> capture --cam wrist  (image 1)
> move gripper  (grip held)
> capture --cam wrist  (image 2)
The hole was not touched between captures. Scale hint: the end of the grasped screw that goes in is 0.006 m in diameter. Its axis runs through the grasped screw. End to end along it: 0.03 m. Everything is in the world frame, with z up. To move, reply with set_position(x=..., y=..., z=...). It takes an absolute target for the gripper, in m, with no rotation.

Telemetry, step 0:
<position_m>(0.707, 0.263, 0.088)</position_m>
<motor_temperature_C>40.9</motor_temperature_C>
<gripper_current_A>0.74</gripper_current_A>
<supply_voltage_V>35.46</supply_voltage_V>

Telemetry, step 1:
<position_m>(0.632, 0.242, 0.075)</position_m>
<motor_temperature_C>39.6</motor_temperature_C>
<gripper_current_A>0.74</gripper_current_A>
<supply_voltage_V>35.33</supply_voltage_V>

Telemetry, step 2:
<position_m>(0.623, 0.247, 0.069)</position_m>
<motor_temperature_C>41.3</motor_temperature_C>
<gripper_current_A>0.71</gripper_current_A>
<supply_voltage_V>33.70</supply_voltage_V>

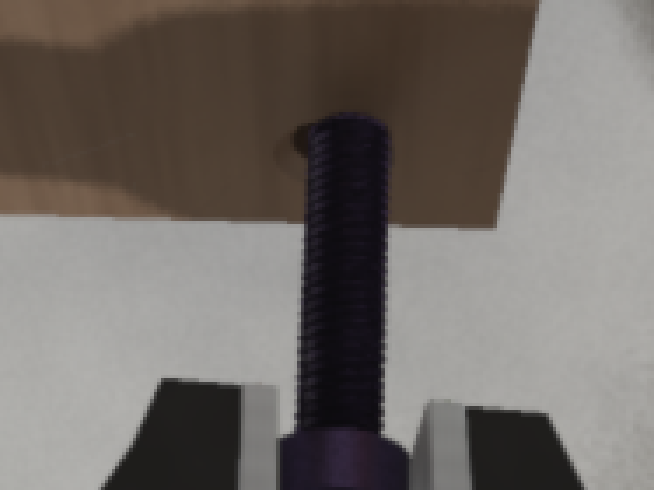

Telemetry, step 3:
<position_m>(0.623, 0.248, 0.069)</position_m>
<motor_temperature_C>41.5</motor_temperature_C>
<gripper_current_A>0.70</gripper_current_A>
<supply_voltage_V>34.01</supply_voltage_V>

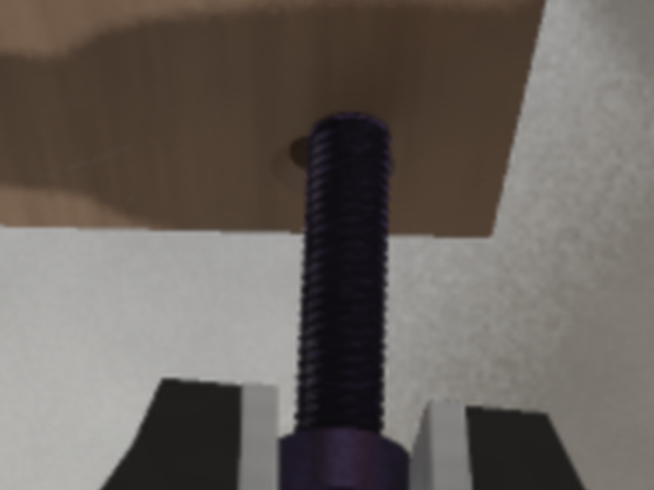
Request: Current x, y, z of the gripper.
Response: (0.623, 0.248, 0.069)
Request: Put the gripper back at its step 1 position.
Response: set_position(x=0.632, y=0.242, z=0.075)
